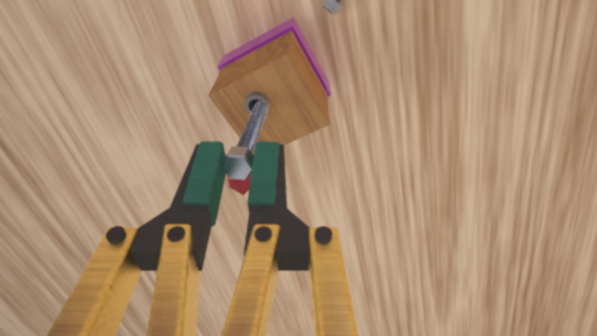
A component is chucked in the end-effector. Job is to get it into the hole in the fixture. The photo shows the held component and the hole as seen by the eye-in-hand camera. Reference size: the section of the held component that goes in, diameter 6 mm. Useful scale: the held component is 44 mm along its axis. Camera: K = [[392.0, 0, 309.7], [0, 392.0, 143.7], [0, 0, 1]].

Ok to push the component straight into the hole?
Not yet. Swing the component's back end 5° right, pivoting on its tip. Move the component 2.5 mm left and 0.7 mm away from the camera. Then push it straight in.
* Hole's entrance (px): (255, 106)
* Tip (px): (262, 106)
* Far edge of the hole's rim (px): (254, 112)
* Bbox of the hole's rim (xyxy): [248, 99, 263, 113]
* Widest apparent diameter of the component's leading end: 14 px
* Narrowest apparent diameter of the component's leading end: 12 px
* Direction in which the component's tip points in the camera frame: [0.08, -0.52, 0.85]
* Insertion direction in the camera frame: [-0.01, -0.54, 0.84]
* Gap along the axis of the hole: 0.4 mm
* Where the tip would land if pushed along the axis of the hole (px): (262, 106)
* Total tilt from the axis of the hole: 5°
